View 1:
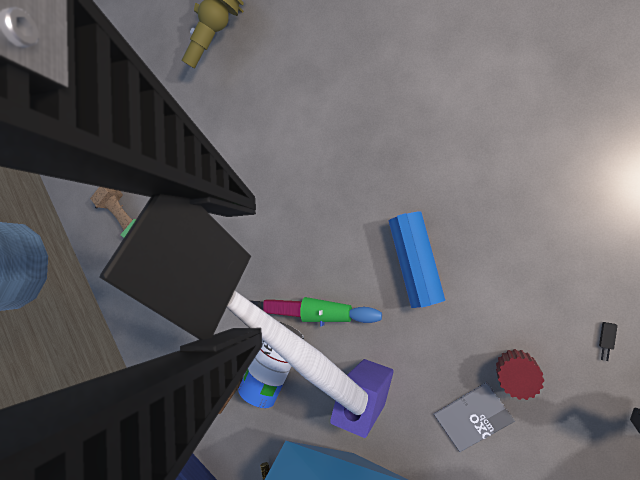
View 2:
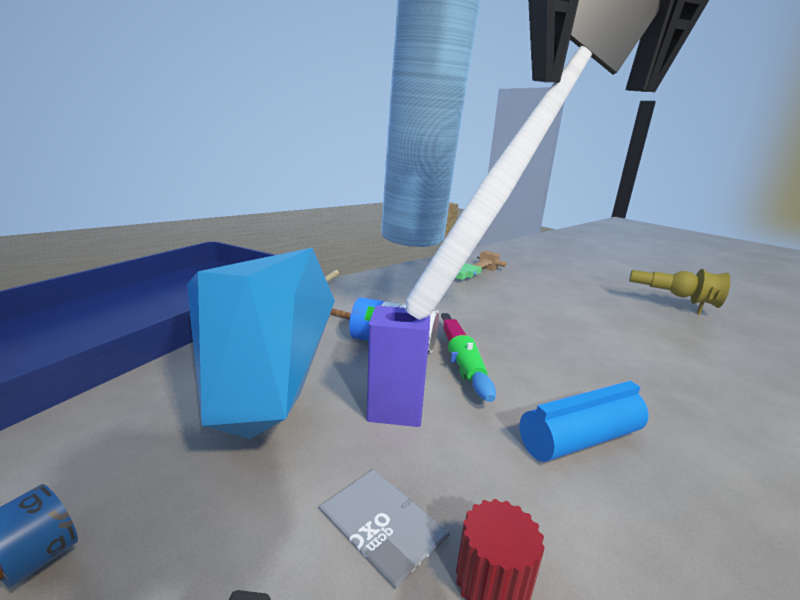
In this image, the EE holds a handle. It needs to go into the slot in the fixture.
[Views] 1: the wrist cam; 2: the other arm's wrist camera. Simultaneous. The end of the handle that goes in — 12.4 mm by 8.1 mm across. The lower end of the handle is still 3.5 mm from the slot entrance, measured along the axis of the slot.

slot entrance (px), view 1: (353, 408)
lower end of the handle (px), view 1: (362, 404)
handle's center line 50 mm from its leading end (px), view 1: (323, 373)
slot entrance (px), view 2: (401, 317)
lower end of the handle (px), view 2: (413, 314)
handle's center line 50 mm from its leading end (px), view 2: (480, 212)
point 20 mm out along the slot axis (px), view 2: (403, 273)
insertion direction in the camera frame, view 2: [-0.05, 0.92, 0.38]
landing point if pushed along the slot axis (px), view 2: (412, 322)
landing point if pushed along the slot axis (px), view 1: (363, 402)

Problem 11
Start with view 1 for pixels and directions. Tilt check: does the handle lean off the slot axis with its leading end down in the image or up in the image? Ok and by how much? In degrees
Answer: down, 32°

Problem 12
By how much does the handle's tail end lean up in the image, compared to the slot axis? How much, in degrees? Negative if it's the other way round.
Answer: 32

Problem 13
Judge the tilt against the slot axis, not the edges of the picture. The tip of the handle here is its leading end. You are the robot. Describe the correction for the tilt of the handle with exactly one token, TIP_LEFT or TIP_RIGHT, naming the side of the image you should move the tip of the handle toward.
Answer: TIP_LEFT

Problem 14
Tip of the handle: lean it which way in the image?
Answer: Left

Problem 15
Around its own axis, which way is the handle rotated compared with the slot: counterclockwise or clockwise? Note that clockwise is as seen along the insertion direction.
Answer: counterclockwise

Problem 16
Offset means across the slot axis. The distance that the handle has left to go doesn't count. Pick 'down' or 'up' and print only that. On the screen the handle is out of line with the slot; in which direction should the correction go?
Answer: down

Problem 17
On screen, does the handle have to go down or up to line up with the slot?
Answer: Down

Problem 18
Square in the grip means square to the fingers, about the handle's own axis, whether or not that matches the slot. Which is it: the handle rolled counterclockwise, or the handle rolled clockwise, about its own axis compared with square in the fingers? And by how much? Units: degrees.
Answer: clockwise, 10°

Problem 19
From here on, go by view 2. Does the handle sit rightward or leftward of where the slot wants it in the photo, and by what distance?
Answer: Rightward, 5 mm

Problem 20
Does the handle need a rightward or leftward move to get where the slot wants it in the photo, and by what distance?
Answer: Leftward, 5 mm
